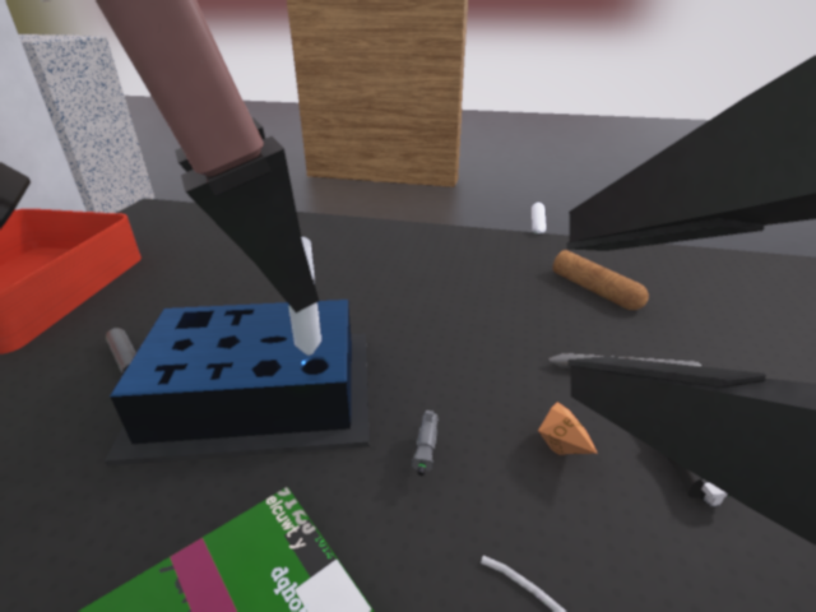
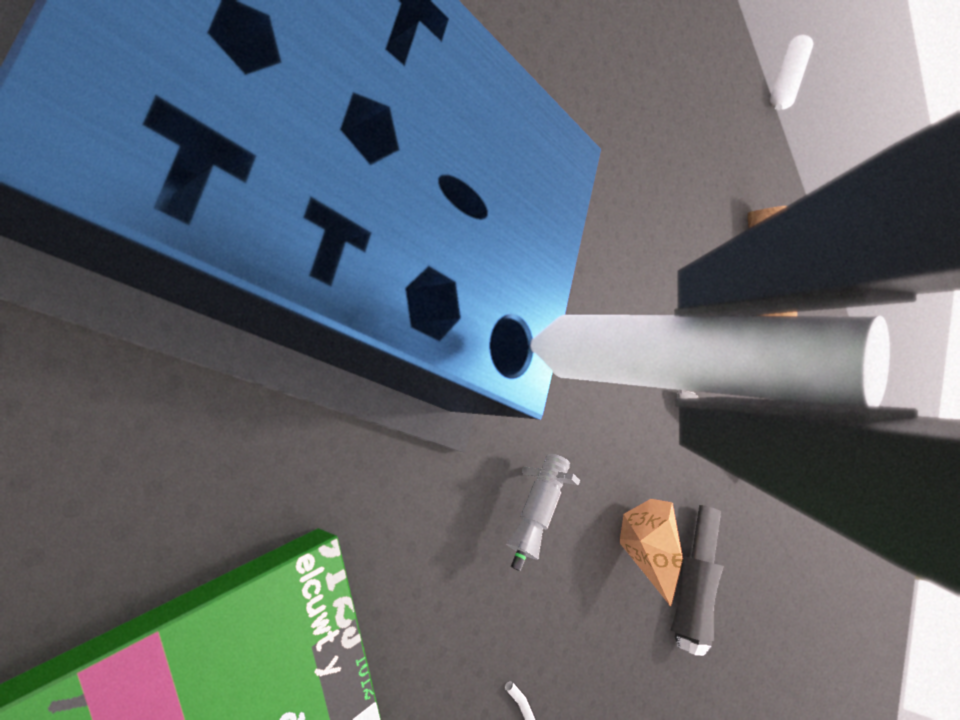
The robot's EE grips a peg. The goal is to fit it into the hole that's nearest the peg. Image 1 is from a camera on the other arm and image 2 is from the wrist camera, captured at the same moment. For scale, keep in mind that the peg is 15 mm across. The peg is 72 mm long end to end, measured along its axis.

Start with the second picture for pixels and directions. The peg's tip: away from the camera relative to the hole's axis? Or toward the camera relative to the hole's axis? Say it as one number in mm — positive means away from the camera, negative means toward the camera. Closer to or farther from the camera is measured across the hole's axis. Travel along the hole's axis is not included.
-2

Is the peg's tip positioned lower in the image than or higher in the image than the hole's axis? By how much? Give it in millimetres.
0 mm

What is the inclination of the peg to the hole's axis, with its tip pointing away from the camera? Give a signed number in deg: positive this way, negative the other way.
0.4

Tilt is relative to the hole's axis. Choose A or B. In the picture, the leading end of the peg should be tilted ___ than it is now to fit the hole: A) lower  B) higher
A
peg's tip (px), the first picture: [309, 352]
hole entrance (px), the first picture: [315, 365]
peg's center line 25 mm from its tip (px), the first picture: [304, 318]
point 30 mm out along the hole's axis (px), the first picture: [309, 324]
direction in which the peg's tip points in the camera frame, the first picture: [-0.02, 0.81, 0.59]
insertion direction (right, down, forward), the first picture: [0.00, 0.84, 0.54]
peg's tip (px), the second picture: [537, 344]
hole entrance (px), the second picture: [512, 346]
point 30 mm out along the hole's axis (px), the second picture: [608, 343]
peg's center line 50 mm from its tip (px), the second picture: [739, 355]
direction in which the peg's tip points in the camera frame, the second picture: [-0.69, -0.06, 0.72]
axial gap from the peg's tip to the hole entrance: 11 mm
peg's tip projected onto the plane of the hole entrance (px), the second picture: [506, 345]
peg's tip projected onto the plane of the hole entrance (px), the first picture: [311, 366]

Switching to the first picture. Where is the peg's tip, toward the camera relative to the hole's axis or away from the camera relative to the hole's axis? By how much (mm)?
0 mm
